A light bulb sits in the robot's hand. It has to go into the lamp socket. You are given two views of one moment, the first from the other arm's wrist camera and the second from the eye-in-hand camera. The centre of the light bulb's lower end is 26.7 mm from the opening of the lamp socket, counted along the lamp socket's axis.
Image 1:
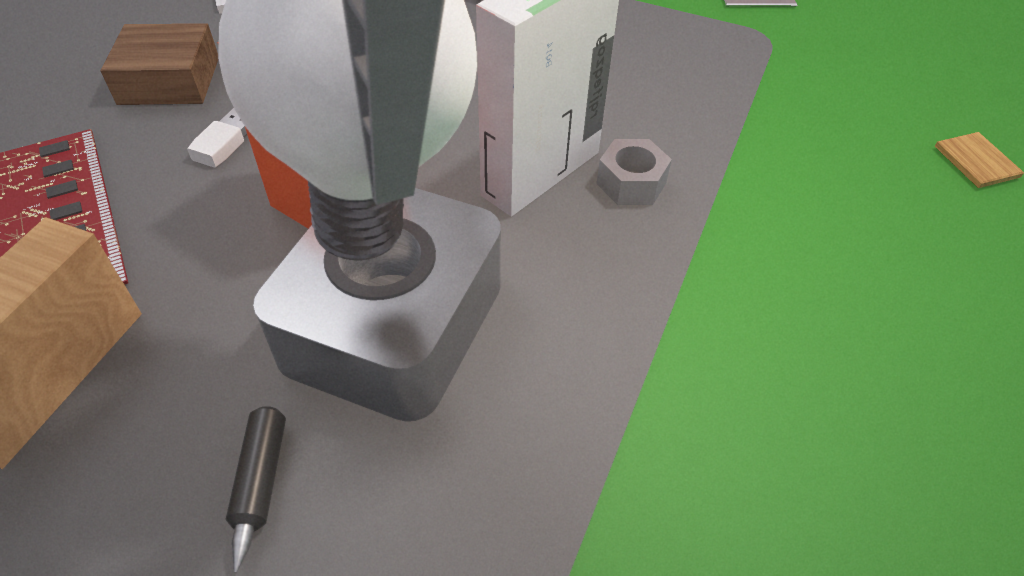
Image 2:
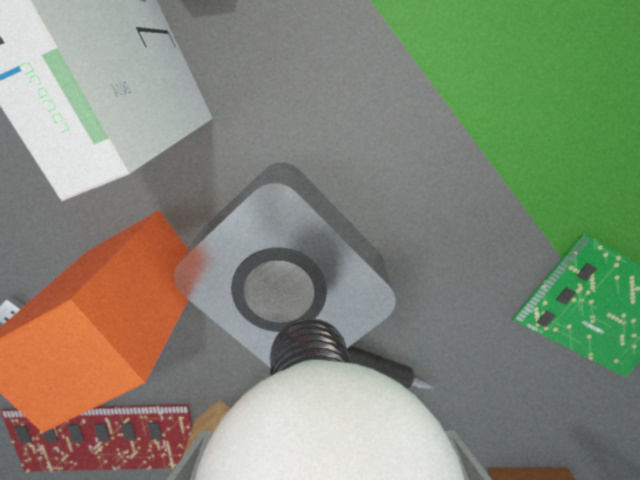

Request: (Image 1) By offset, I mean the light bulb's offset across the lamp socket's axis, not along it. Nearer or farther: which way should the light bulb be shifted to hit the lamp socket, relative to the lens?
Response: Farther
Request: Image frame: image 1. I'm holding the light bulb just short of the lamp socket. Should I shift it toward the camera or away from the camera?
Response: I should shift it away from the camera.
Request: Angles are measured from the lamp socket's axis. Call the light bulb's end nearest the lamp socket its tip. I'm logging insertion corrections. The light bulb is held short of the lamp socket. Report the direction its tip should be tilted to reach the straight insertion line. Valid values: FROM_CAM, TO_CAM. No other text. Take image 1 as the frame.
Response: TO_CAM
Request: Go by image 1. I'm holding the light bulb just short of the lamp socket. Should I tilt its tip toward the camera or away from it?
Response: Toward the camera.
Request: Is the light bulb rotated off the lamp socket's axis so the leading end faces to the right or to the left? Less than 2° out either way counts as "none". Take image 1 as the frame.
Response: left
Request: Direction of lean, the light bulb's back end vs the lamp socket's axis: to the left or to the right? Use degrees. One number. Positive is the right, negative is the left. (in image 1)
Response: 6
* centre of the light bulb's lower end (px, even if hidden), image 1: (358, 228)
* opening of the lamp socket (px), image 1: (379, 254)
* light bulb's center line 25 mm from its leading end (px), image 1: (355, 166)
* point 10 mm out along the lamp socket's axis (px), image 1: (376, 233)
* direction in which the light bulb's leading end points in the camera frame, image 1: [-0.14, 0.59, 0.80]
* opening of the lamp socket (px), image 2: (278, 292)
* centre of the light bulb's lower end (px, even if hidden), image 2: (308, 350)
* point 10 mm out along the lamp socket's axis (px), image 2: (276, 306)
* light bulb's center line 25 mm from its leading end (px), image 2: (315, 398)
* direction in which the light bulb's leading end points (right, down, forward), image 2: [-0.10, -0.30, 0.95]
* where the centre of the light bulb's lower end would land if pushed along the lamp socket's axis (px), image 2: (310, 308)
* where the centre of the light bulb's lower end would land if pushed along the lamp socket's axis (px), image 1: (370, 286)
